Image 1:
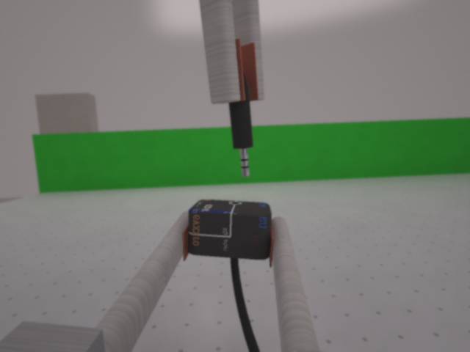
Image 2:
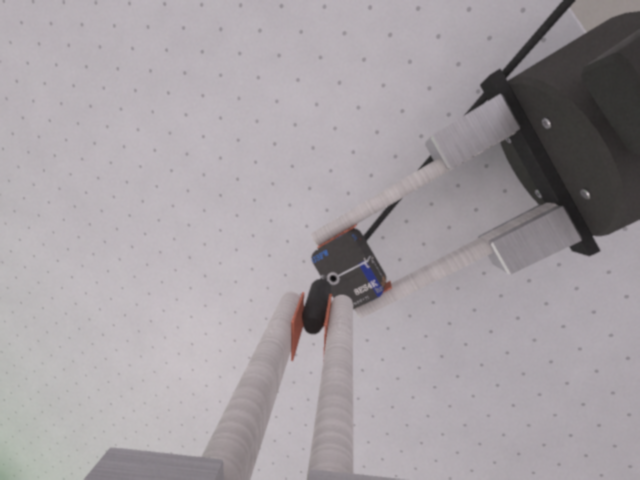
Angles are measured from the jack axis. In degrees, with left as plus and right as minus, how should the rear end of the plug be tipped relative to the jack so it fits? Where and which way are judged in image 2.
+10.8°
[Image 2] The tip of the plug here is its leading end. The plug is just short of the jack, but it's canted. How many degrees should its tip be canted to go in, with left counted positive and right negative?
-10.8°
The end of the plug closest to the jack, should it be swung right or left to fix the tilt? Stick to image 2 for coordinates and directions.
It should be swung right.
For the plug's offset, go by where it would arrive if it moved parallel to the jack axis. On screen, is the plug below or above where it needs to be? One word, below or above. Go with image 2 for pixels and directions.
above
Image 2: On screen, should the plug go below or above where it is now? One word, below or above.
below
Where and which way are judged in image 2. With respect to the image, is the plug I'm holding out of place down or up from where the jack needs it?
up
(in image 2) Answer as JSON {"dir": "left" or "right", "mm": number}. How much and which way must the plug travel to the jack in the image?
{"dir": "right", "mm": 1.1}
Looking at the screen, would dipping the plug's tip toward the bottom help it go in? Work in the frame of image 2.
Yes
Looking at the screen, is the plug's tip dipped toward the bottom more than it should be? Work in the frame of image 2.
No
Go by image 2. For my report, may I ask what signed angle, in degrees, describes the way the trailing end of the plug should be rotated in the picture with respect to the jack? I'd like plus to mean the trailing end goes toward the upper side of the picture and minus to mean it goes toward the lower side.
+1.6°
